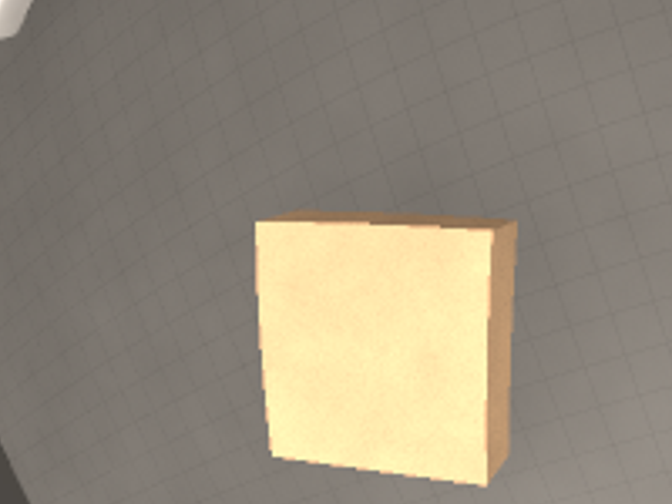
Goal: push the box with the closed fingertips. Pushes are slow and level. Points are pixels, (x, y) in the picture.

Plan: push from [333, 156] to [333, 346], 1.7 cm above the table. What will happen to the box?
It slides, and turns counterclockwise by about 25° (seen from above).
